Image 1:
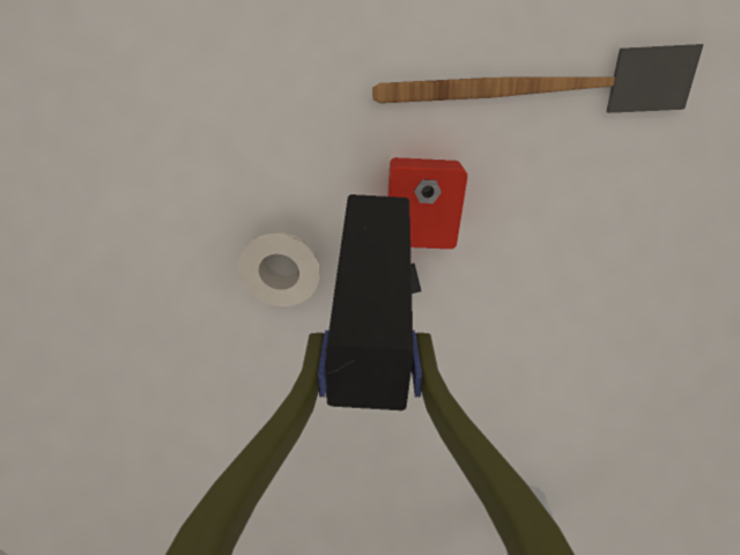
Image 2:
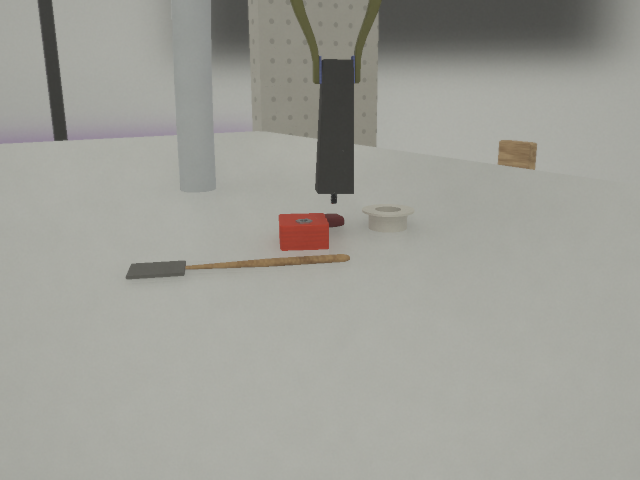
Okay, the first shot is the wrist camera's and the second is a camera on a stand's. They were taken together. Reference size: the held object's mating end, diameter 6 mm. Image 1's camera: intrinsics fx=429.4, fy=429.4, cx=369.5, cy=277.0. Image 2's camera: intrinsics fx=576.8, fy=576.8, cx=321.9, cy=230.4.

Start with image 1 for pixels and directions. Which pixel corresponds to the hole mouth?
[427, 191]
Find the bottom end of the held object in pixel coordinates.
[377, 216]
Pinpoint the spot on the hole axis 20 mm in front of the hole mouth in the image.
[432, 204]
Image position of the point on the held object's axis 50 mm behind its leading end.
[374, 264]
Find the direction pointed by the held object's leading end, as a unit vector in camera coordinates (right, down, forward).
[0.04, -0.52, 0.85]
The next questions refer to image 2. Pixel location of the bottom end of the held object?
[333, 203]
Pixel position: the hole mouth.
[303, 220]
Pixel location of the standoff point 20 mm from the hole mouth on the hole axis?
[303, 196]
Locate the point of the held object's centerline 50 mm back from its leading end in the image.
[335, 143]
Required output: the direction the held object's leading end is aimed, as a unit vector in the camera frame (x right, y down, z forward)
[-0.02, 0.98, 0.20]
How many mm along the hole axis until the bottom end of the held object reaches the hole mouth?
11.6 mm
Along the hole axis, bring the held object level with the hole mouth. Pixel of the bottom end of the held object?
[333, 216]
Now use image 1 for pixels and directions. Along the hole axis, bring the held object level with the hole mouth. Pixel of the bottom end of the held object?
[377, 208]
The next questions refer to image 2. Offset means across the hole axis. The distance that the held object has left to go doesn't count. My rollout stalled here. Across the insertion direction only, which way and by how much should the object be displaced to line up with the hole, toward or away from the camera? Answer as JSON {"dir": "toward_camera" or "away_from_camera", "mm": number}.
{"dir": "toward_camera", "mm": 12.9}
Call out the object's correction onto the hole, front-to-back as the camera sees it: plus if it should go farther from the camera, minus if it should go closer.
-12.9 mm
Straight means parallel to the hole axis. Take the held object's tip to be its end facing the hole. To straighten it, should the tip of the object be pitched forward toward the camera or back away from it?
The tip should be pitched back away from the camera.
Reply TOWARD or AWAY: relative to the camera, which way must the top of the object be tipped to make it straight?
TOWARD
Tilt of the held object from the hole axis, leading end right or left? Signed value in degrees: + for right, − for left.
-1
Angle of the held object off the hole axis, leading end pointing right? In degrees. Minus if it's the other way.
-1
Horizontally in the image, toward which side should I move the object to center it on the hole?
The left.
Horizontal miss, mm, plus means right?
25.2 mm
